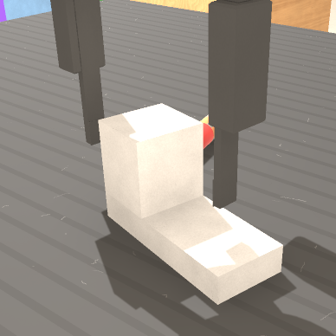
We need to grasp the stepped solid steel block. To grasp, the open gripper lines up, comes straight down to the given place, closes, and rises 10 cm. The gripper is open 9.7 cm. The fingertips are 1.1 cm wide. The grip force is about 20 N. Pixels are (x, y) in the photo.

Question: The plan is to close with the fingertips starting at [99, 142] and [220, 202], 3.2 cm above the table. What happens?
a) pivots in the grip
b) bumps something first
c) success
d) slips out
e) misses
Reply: c
